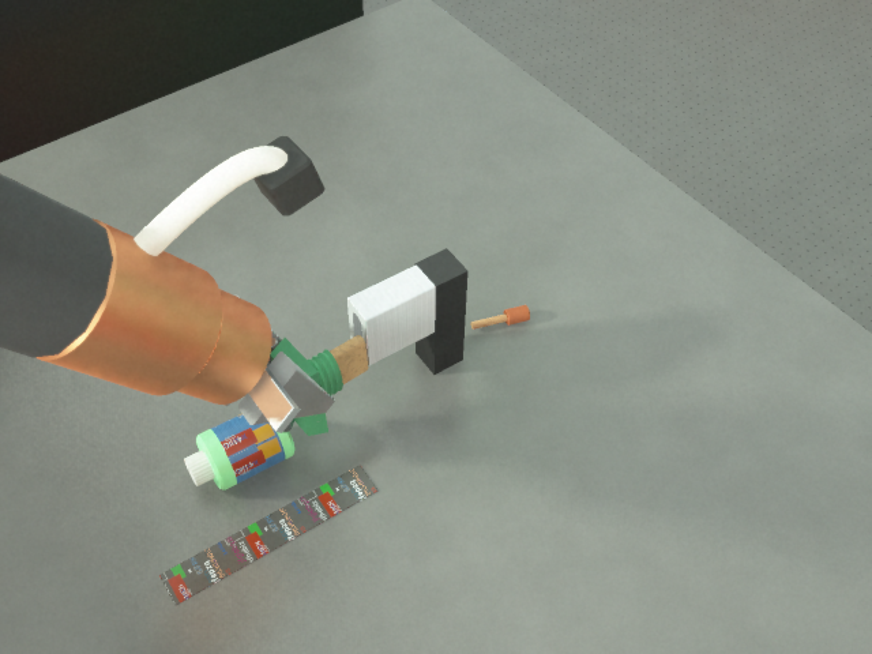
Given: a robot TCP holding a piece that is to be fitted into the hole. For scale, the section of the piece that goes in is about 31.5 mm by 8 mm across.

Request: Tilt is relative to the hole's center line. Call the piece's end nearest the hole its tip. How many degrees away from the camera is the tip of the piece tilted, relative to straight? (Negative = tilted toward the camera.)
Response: 3°
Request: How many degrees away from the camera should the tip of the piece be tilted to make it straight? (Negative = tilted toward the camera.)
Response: -3°
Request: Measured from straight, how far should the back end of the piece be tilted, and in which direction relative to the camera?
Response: 3°, away from the camera
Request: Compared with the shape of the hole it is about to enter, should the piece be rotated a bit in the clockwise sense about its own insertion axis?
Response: Yes
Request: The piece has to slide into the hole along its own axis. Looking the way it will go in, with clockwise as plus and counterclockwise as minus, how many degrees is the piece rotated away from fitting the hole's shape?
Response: -5°
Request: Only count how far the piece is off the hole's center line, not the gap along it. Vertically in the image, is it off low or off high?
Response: Low
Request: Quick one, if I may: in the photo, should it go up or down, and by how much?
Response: Up, 13 mm
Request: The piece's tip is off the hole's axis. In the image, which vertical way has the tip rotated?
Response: Up
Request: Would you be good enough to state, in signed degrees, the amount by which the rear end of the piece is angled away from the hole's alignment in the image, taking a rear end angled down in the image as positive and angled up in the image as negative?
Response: +3°
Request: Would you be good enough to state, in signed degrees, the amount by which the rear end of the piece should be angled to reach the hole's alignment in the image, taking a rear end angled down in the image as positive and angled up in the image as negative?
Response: -3°
